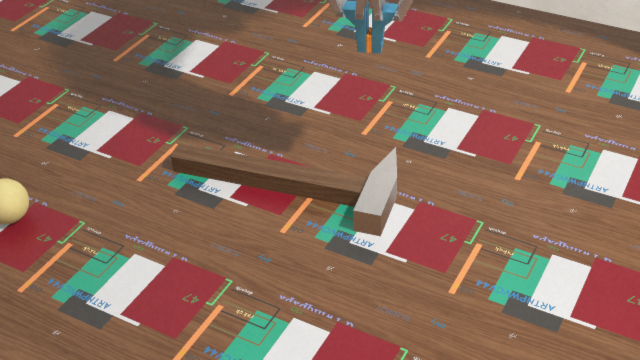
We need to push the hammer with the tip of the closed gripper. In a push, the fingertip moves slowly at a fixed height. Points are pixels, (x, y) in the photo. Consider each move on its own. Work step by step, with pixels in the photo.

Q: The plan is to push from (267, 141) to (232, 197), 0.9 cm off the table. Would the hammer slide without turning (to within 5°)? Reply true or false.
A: Center of mass: (365, 193)
Looking along the push, its line passes 11.2 cm right of the center of mass.
Pushing on the right turns it counterclockwise.
Answer: false

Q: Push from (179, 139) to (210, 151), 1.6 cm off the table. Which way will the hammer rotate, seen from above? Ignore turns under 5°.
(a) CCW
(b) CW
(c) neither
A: Center of mass: (365, 193)
Looking along the push, its line passes 2.6 cm right of the center of mass.
The fingertip meets that side 76° from head-on, so it slides along it, and the force ends up near the center of mass.
Answer: c
